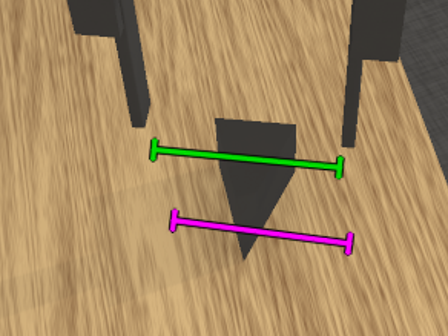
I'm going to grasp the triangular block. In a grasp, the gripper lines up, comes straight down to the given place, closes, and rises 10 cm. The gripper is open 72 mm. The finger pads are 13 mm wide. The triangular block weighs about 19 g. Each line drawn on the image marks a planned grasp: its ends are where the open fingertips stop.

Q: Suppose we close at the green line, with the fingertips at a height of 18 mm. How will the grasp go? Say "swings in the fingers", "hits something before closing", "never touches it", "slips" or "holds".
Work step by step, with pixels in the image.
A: Open fingertips: (153, 149) and (339, 167)
Way in: clear.
The fingers overlap it by 14 mm from their tips.
Width at the pads: 28 mm
Once gripped, the pads press on it about 20° from head-on.
Weight: about 19 g
Center of mass: (251, 175), 7 mm horizontally from the middle of where it's gripped
The pads can hold that.
Answer: holds
